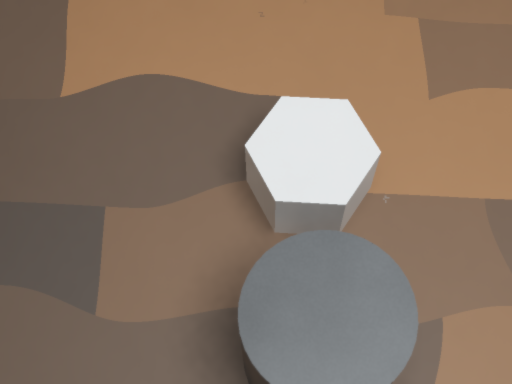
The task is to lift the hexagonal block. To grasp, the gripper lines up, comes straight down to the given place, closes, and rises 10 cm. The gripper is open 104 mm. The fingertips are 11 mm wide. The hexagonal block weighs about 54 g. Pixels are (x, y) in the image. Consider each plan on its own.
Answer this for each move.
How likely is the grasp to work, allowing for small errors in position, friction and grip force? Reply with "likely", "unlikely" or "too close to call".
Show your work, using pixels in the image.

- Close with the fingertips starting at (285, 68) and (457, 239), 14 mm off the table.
Way in: clear.
The fingers overlap it by 19 mm from their tips.
They meet a corner or a slope.
That's too steep for friction to hold.
Answer: unlikely

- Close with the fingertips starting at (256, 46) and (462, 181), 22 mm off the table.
Way in: clear.
The fingers overlap it by 11 mm from their tips.
They only catch its edge, so the first finger pushes it aside.
Answer: unlikely

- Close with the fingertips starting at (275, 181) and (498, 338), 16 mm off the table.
Way in: a finger hits the hexagonal block at (283, 149).
Answer: unlikely

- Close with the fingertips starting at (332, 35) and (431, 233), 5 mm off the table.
Way in: clear.
Between the pads: nothing. They close 8 mm to the side of it.
Answer: unlikely
